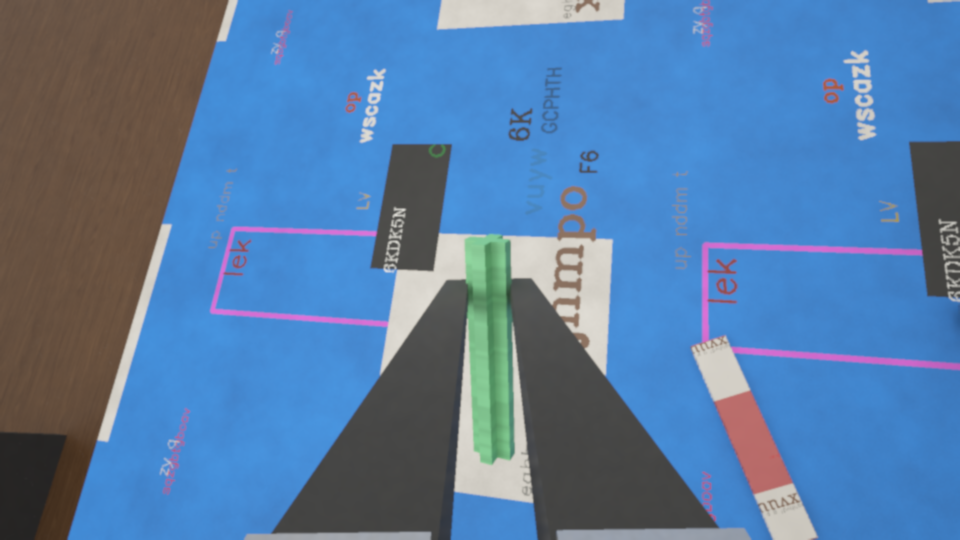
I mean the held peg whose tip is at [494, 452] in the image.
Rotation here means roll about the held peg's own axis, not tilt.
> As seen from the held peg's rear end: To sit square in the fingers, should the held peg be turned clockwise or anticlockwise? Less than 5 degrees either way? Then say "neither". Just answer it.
anticlockwise

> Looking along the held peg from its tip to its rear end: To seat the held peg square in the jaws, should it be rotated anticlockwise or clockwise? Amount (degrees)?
25 degrees clockwise
